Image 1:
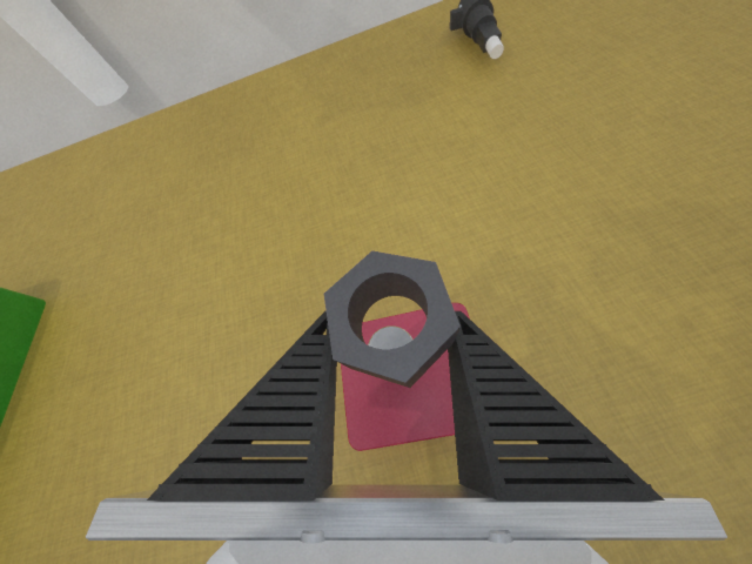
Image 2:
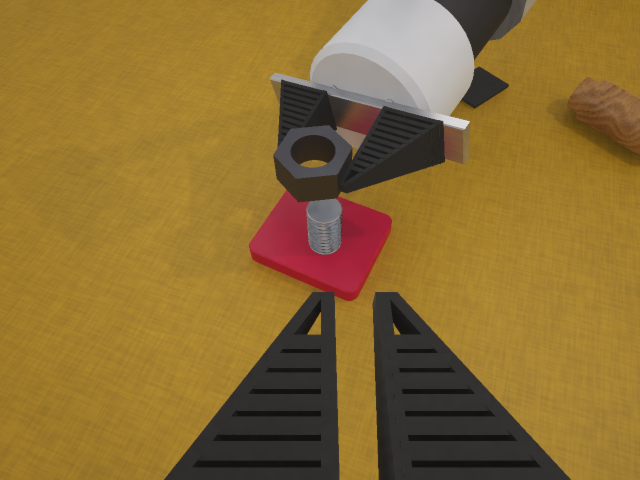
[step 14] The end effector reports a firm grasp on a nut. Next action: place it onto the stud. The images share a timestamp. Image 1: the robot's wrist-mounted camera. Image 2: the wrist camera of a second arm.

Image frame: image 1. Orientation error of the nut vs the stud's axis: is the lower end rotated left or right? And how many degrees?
0.0°

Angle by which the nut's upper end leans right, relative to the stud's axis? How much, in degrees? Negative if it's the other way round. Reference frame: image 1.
0.0

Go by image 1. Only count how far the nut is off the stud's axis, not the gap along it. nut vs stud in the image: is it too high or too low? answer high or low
high

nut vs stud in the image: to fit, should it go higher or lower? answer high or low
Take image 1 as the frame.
low

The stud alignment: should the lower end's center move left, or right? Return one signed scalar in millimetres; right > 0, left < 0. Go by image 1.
-4.4

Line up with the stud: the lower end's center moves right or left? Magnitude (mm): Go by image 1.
left, 4.4 mm

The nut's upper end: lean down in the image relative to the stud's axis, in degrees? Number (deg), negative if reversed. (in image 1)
0.0
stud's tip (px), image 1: (390, 349)
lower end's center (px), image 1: (394, 326)
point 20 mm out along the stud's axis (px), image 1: (383, 336)
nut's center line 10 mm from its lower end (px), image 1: (390, 316)
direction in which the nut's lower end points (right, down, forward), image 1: [0.19, 0.43, 0.88]
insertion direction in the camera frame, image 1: [0.19, 0.43, 0.88]
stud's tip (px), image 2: (324, 208)
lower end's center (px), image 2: (314, 175)
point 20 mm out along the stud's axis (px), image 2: (323, 183)
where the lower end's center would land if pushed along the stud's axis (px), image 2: (315, 207)
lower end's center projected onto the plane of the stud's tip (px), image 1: (401, 344)

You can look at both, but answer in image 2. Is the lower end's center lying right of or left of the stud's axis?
left

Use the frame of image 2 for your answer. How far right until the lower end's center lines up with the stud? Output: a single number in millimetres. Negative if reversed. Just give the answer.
+4.5
